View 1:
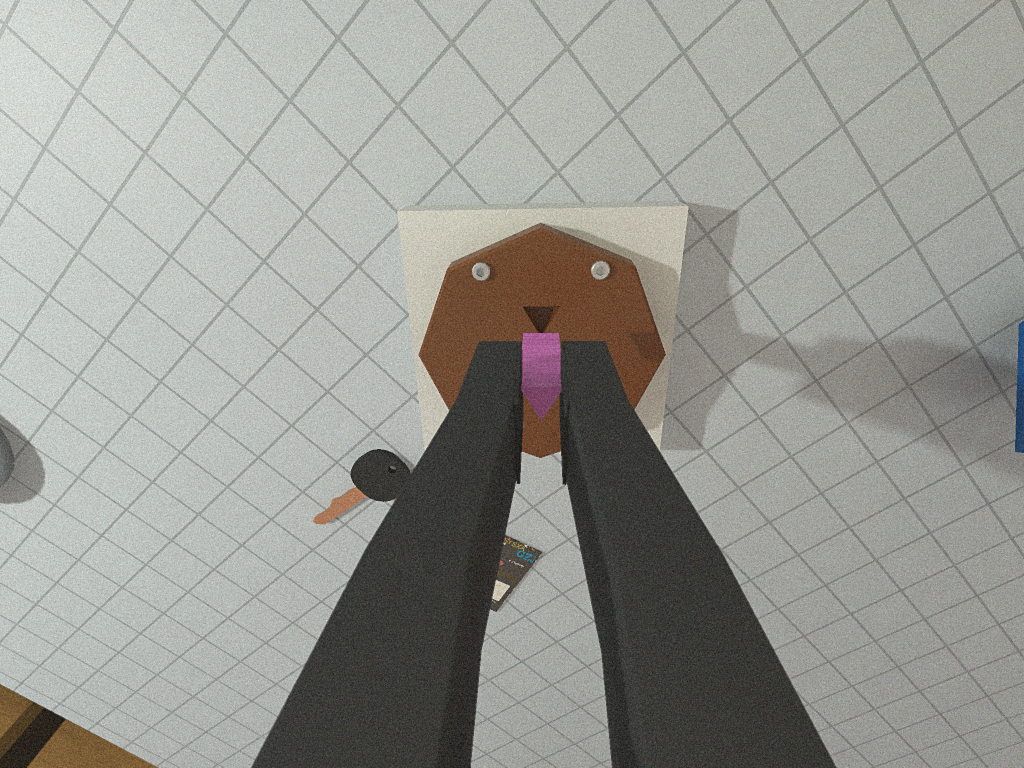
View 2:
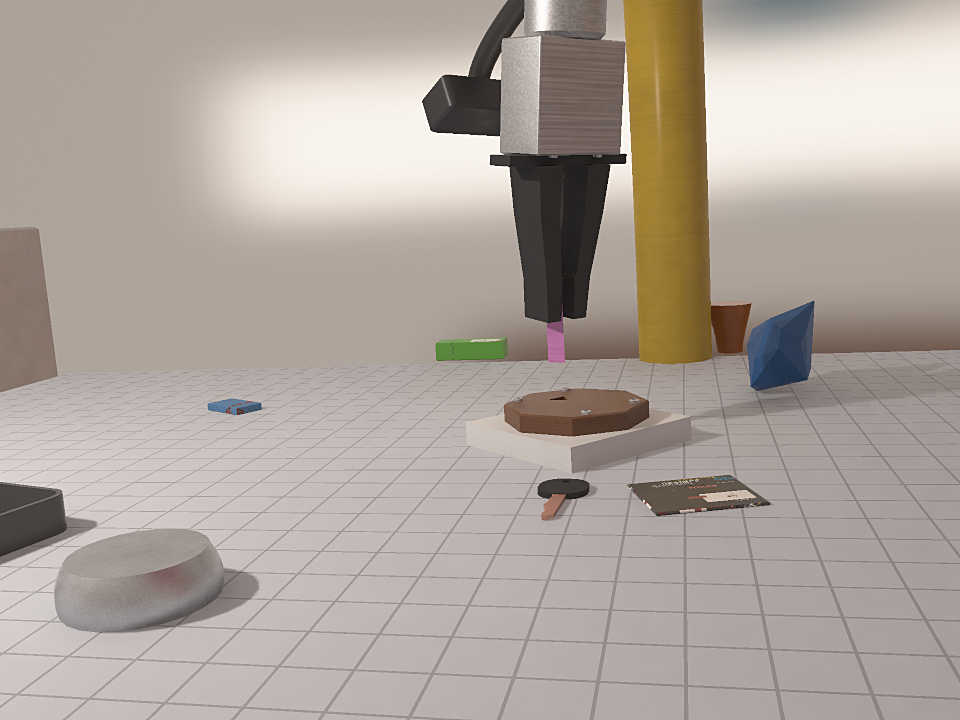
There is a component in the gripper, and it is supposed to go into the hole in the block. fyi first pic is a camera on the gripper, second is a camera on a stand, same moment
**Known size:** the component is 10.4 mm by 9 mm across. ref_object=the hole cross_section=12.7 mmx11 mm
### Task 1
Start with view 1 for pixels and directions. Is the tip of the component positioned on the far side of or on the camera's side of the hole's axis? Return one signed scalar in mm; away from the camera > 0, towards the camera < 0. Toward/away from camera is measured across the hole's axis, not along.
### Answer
0
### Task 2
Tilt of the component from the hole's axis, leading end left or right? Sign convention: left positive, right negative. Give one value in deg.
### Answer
0
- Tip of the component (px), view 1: (540, 342)
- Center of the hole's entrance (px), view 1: (541, 316)
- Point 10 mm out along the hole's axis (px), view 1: (541, 327)
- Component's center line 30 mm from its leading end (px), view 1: (541, 387)
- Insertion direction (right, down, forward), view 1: [0.05, -0.44, 0.90]
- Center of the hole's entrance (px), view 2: (559, 398)
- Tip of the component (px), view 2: (558, 361)
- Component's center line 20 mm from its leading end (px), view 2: (556, 328)
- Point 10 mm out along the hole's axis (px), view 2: (559, 382)
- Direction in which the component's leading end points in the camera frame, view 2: [0.06, 0.99, 0.15]
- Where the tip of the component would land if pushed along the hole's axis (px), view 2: (560, 398)
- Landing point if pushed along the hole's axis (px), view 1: (541, 317)
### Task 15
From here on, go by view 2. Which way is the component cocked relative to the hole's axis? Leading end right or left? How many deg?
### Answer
0°
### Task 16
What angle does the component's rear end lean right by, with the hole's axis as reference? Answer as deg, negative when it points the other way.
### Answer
0
